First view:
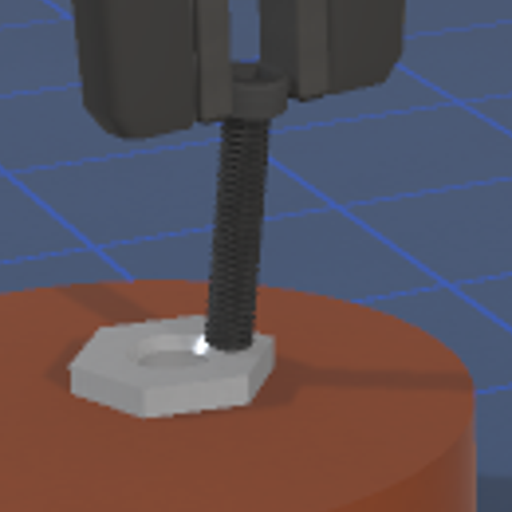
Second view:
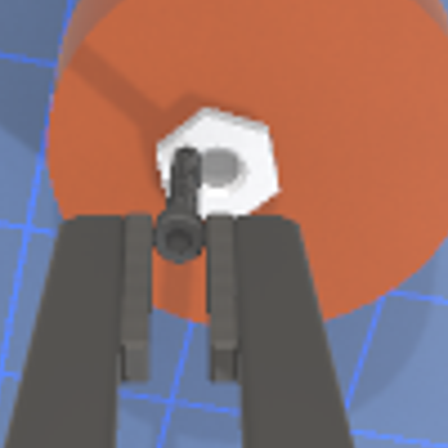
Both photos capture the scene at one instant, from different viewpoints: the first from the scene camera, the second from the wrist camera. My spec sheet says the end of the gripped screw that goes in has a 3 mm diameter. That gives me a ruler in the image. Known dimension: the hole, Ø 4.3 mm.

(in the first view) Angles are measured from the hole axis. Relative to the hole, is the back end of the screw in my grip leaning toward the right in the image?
Yes

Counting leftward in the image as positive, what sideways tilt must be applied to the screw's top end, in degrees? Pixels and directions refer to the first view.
5°

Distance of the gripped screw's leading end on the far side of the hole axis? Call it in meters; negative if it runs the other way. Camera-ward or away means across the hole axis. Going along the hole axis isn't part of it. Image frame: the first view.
0.0003
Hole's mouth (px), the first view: (172, 351)
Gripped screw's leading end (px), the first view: (228, 342)
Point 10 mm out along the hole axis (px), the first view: (168, 191)
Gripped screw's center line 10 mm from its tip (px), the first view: (241, 186)
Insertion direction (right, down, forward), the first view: [0.01, 0.98, 0.20]
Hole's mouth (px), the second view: (218, 172)
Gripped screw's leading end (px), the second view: (187, 159)
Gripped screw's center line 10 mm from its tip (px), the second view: (182, 204)
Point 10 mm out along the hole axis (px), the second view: (220, 228)
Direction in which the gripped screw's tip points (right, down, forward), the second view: [0.05, -0.42, 0.91]
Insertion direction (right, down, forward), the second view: [0.00, -0.51, 0.86]
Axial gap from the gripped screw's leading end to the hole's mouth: 0.0003 m
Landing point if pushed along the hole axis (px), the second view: (187, 158)
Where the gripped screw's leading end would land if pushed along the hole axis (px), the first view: (228, 347)
